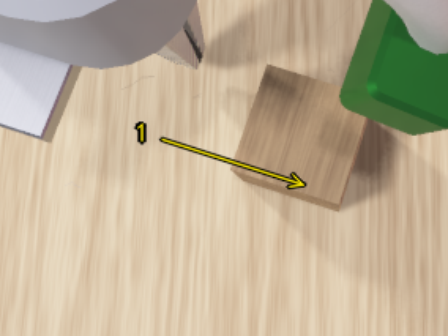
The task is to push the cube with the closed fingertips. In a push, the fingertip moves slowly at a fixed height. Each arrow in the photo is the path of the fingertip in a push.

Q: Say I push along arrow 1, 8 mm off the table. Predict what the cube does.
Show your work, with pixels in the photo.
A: The push goes from (161, 139) to (302, 184).
In the photo, it goes mostly right.
The center of mass is at (304, 141). Projected to the push's height, it's at (305, 145).
The push's line passes below the center of mass.
Pushing right, below the center of mass, turns it counterclockwise.
Answer: It slides, and turns counterclockwise by about 35° (seen from above).
